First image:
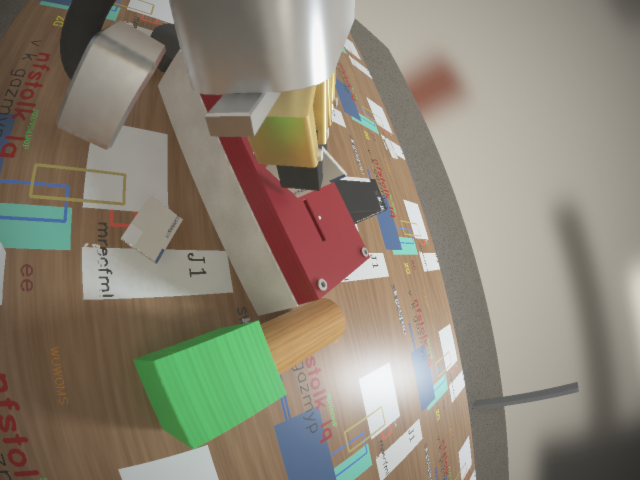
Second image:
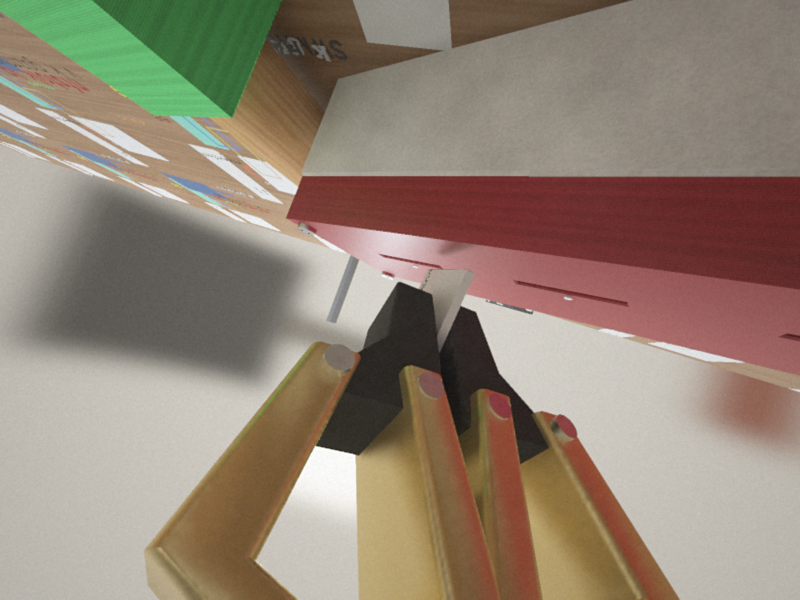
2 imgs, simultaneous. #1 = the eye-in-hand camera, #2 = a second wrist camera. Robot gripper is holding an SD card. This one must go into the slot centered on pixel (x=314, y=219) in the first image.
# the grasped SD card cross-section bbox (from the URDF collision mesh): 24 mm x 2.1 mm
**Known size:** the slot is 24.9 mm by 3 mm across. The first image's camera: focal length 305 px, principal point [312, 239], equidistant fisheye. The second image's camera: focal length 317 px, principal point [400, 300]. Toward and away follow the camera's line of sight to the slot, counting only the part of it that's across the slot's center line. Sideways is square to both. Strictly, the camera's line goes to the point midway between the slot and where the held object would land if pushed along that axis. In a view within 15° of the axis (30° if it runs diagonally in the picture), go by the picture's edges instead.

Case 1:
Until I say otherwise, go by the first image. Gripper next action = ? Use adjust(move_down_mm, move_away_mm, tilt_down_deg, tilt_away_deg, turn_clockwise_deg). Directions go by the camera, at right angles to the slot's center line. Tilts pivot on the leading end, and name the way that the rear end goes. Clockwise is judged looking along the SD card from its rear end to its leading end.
adjust(26.1, 12.6, -6, 1, 37)
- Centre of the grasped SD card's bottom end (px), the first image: [282, 181]
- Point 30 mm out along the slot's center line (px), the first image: [357, 198]
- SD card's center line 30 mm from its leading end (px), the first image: [327, 159]
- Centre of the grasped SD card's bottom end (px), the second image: [448, 270]
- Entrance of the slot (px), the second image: [409, 261]
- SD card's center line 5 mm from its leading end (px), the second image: [439, 288]
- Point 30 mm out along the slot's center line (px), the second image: [378, 345]
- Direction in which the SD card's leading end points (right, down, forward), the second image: [0.41, -0.91, 0.02]
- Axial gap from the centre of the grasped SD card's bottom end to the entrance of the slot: 4.5 mm
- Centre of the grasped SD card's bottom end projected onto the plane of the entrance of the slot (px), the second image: [453, 253]
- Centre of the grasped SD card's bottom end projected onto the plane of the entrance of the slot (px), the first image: [277, 185]
